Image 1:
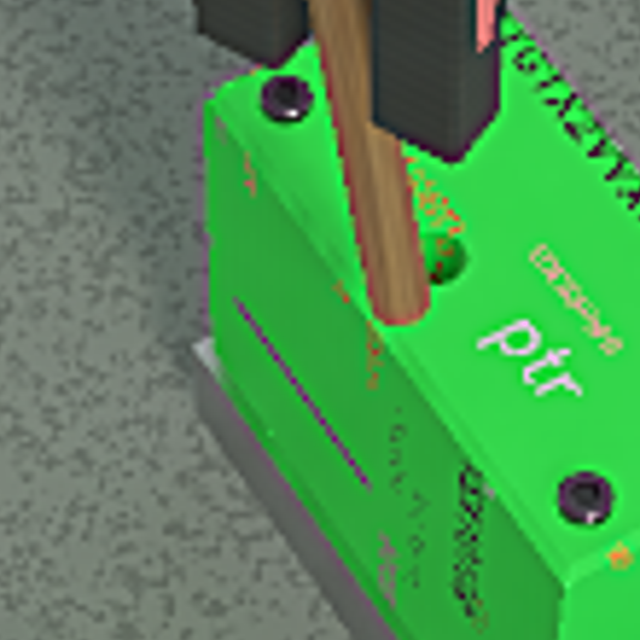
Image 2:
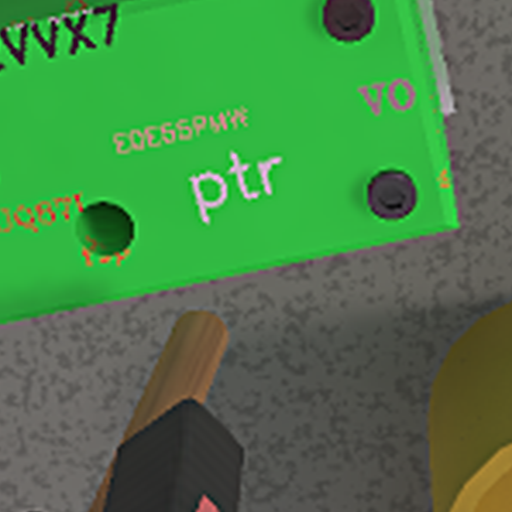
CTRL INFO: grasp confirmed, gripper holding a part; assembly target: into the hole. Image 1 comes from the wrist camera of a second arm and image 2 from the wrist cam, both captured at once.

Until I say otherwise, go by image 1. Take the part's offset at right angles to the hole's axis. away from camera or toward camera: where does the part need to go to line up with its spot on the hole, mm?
away from camera, 11.7 mm
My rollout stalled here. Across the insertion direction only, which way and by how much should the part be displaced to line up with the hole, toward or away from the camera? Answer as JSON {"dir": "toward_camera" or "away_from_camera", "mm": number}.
{"dir": "away_from_camera", "mm": 11.7}
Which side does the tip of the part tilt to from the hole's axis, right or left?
Right
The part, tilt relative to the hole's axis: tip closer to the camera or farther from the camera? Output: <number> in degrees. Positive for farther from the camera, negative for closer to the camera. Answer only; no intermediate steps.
-5
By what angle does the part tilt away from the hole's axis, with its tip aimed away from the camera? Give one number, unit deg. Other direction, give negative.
-5
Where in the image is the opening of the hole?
(434, 257)
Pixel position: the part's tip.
(400, 305)
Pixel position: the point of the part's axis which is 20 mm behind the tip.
(368, 138)
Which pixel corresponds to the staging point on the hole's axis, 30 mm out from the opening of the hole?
(448, 32)
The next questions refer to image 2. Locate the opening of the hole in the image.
(104, 229)
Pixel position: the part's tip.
(201, 331)
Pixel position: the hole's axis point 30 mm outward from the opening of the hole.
(47, 370)
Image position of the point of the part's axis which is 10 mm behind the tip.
(176, 392)
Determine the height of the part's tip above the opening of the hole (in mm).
9.0
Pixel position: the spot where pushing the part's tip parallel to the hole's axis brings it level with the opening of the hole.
(210, 292)
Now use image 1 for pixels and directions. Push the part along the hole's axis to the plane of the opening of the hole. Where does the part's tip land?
(398, 367)
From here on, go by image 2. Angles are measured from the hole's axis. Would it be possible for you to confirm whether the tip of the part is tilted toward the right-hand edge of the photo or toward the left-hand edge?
It is tilted toward the right-hand edge.
